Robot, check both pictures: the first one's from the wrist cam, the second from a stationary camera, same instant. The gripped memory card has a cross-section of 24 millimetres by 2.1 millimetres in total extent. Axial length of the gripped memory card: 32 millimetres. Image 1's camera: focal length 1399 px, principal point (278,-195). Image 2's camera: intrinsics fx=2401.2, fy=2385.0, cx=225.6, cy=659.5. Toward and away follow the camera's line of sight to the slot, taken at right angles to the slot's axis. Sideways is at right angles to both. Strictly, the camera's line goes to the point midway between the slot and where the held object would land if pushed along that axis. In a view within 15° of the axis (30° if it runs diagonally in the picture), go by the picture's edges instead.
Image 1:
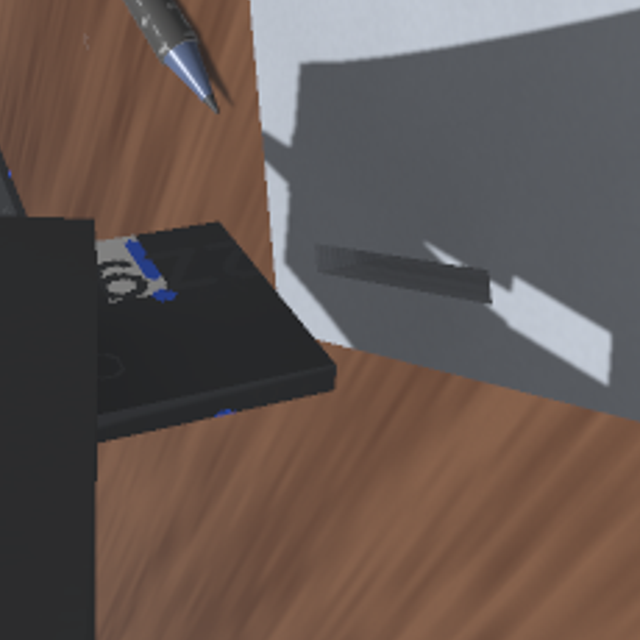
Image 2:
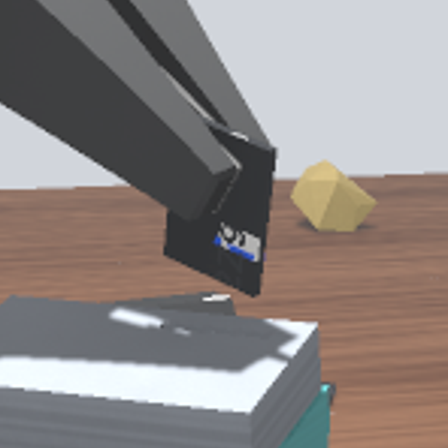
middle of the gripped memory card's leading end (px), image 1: (273,297)
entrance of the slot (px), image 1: (395,271)
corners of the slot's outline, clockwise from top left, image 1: (314,243), (488,270), (492,304), (317,272)
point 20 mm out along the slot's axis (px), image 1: (190,318)
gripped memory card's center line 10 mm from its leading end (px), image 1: (154,320)
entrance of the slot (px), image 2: (215,330)
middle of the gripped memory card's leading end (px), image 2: (211,275)
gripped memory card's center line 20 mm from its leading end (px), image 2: (220,185)
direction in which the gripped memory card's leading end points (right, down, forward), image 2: [-0.10, 0.80, 0.59]
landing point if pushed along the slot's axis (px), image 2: (215,330)
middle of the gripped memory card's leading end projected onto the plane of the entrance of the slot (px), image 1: (395,269)

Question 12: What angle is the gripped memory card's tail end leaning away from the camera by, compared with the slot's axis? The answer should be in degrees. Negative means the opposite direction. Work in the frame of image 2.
-3.5

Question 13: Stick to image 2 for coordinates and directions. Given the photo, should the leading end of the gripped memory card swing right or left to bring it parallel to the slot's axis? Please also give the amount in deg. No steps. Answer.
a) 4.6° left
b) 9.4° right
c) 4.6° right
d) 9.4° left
b

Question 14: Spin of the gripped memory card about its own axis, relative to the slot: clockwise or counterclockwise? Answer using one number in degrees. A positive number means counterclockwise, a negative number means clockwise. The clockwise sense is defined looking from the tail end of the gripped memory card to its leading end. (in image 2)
-19.2

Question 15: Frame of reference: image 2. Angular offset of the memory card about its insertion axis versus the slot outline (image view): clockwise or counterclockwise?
clockwise
